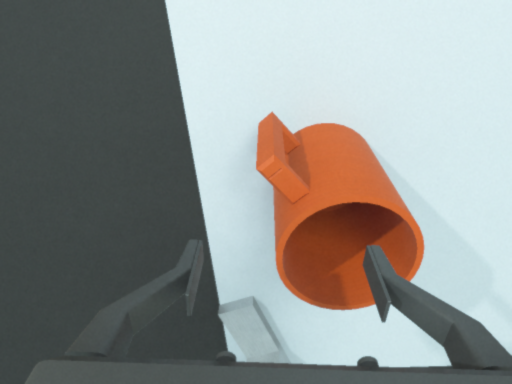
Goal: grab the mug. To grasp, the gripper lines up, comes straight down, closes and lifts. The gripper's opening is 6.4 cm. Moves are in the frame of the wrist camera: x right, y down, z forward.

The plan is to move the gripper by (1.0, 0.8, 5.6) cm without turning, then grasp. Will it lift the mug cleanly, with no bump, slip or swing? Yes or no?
Yes
